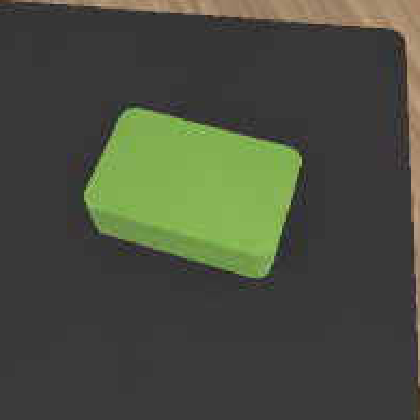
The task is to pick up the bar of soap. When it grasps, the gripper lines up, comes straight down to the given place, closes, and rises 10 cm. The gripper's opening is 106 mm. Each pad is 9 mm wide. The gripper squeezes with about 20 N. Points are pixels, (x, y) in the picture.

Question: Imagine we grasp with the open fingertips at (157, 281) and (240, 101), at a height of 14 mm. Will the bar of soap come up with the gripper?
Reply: Yes
